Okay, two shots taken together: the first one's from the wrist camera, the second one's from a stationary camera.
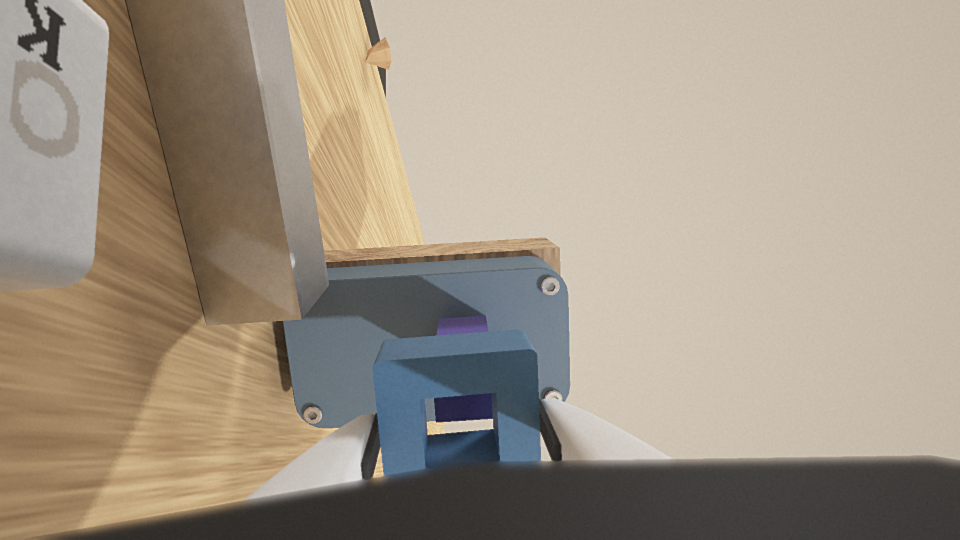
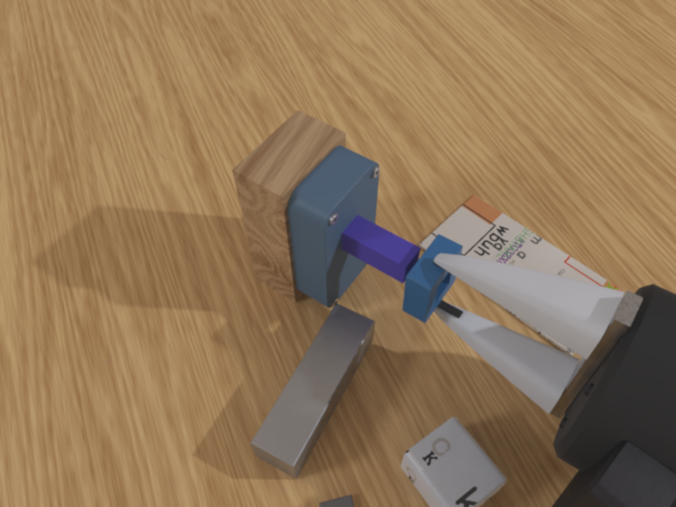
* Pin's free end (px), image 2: (411, 265)
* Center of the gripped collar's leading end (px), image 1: (458, 401)
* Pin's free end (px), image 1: (464, 392)
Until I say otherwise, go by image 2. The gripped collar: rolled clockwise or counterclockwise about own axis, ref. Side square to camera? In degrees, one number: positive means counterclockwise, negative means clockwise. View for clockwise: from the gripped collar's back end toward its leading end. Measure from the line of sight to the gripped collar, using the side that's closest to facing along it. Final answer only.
-32.9
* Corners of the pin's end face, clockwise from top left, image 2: (420, 247), (417, 264), (403, 283), (405, 267)
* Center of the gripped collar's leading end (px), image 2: (420, 272)
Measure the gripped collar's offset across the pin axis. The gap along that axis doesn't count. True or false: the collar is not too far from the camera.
False
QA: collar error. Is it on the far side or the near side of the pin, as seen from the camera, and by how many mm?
Far side, 1 mm
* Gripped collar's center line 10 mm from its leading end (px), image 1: (460, 424)
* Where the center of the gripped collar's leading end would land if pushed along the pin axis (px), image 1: (458, 391)
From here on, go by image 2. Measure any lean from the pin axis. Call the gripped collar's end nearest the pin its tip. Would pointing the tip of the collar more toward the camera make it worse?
No
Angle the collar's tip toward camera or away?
toward
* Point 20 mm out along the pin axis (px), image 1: (464, 442)
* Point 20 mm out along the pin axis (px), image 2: (449, 286)
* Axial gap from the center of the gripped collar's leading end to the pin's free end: 5 mm
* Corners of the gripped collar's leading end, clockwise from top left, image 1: (380, 339), (525, 328), (530, 458), (394, 471)
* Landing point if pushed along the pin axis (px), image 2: (411, 267)
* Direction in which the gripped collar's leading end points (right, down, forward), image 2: [-0.81, -0.45, 0.37]
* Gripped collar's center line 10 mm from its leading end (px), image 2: (439, 282)
